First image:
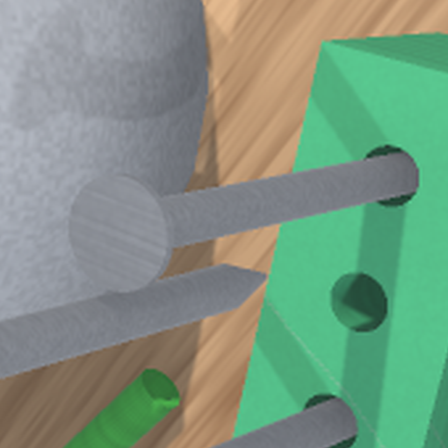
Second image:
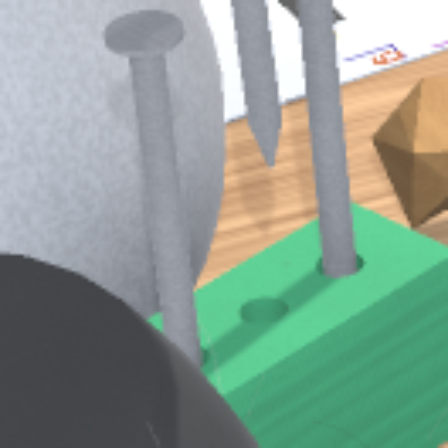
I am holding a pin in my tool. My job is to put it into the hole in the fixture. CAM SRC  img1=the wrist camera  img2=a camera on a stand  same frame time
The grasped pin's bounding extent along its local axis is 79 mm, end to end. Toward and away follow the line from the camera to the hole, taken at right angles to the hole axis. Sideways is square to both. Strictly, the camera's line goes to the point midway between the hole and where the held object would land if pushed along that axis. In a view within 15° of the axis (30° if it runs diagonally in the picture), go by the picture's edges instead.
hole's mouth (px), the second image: [263, 310]
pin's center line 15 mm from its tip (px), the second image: [258, 72]
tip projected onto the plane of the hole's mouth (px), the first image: [357, 251]
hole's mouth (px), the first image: [358, 302]
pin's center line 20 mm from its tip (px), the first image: [152, 307]
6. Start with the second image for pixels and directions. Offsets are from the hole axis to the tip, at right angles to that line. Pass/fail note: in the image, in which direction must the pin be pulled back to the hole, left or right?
Left
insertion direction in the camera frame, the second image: [0.07, 0.75, 0.65]
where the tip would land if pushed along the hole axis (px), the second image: [284, 289]
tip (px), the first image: [264, 276]
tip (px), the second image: [271, 166]
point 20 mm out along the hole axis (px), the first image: [268, 331]
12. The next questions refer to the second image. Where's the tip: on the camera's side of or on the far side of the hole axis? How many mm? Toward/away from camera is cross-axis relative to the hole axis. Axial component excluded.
5 mm to the far side
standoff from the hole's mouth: 20 mm
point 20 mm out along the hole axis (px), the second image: [249, 189]
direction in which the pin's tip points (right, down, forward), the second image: [0.10, 0.75, 0.65]
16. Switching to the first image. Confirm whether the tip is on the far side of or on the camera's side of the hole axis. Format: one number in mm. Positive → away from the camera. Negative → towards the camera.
-2
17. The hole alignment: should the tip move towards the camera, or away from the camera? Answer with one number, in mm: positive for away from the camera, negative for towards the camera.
2
